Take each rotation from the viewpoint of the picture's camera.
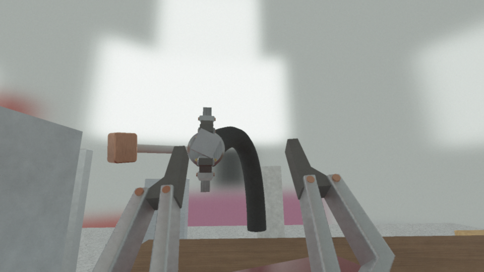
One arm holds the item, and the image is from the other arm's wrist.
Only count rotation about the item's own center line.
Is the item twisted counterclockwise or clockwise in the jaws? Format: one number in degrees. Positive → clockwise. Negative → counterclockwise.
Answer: 24
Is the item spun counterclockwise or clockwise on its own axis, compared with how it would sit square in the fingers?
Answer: clockwise
